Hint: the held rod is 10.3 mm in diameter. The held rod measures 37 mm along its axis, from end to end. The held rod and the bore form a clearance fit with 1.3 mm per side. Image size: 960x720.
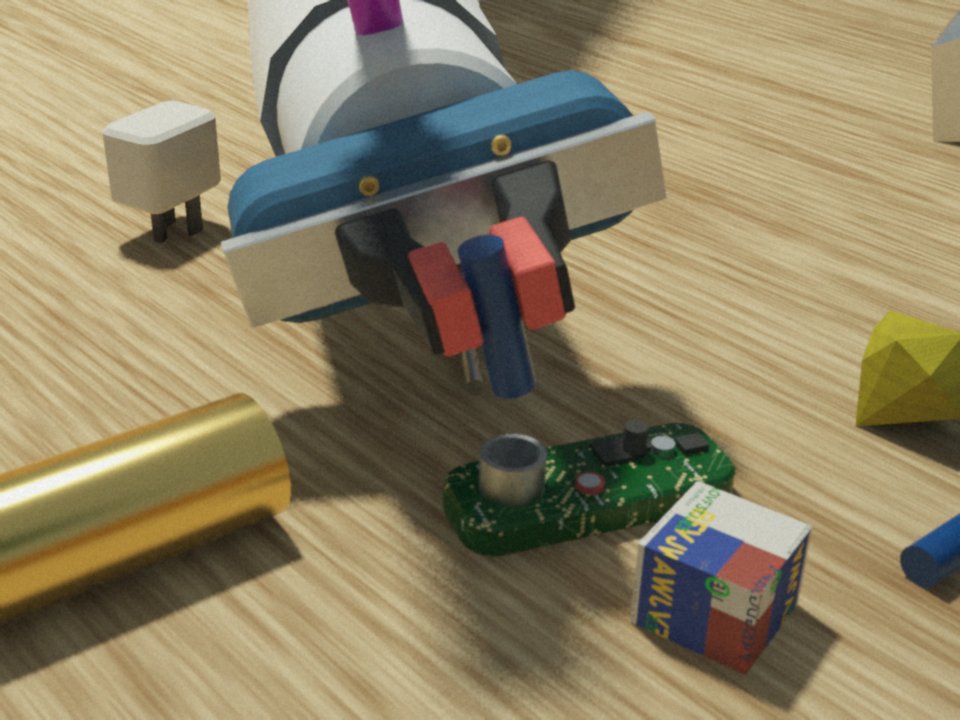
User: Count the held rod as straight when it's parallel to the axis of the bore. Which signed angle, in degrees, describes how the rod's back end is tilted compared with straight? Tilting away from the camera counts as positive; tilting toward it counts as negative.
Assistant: -3°
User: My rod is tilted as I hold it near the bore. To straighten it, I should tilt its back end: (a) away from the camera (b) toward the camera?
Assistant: a
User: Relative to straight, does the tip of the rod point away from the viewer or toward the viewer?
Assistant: away
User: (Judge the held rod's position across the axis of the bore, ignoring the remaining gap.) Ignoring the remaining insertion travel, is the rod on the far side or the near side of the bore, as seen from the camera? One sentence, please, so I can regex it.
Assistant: It is on the far side.
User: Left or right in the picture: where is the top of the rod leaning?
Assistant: Left
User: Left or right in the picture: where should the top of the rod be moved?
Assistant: Right
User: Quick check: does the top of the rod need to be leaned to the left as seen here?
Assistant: No.
